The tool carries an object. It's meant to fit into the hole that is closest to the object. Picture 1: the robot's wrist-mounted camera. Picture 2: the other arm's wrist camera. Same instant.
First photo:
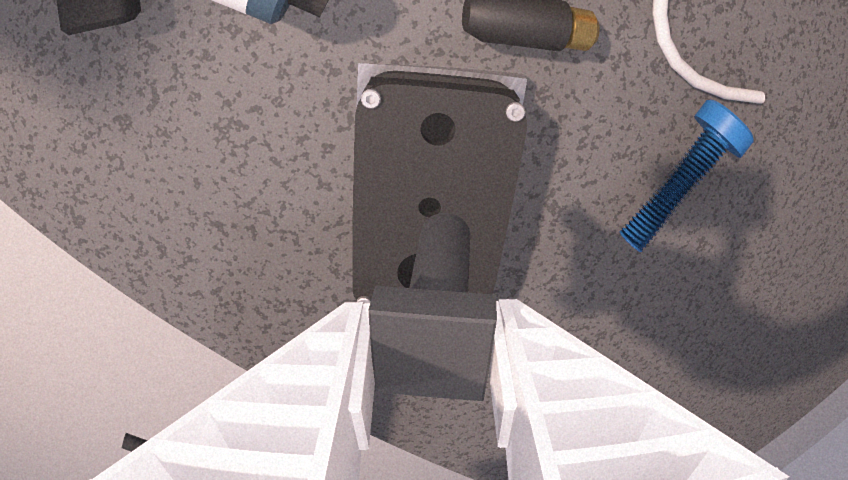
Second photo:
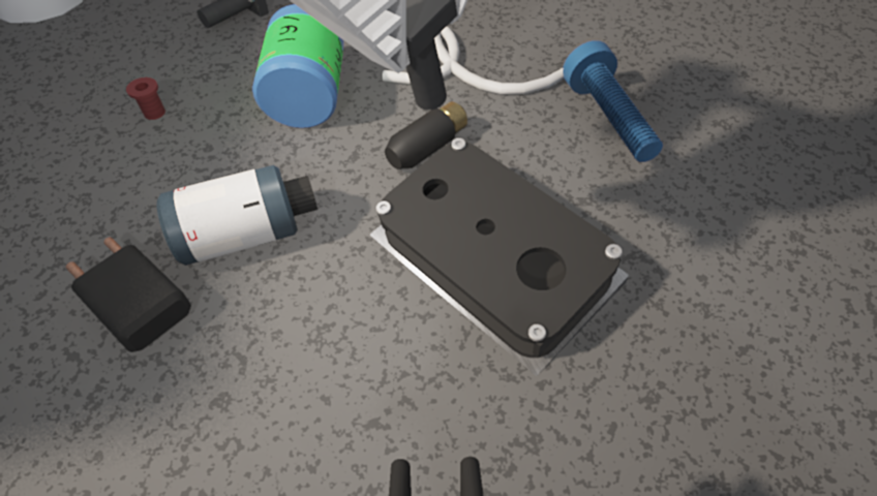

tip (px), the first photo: [445, 234]
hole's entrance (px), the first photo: [438, 129]
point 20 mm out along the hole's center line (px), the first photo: [439, 150]
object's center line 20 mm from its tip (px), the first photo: [439, 283]
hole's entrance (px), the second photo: [435, 189]
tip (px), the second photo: [431, 97]
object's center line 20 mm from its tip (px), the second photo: [421, 58]
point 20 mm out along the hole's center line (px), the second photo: [431, 162]
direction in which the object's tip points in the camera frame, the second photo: [0.15, 0.44, 0.89]
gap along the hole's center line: 62 mm
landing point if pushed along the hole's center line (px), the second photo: [443, 193]
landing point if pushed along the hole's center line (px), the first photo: [438, 142]

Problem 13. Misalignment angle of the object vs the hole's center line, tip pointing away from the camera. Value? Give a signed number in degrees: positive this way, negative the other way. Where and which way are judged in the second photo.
+4

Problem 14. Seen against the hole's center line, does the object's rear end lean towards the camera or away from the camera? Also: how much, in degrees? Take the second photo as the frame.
4° towards

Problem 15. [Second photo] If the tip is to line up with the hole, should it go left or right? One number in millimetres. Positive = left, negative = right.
+4

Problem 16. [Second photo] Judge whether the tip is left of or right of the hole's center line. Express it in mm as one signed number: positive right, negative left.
+4

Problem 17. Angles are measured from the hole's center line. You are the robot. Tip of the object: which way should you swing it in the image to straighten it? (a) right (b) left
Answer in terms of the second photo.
b

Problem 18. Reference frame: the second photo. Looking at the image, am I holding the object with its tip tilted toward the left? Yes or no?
No

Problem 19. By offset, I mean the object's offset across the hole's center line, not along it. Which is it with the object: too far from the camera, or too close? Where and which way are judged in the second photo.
Too close to the camera, 3 mm.

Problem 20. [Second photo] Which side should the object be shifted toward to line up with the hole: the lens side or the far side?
the far side

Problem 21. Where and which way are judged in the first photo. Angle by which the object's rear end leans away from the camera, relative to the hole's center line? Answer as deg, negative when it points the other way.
-1
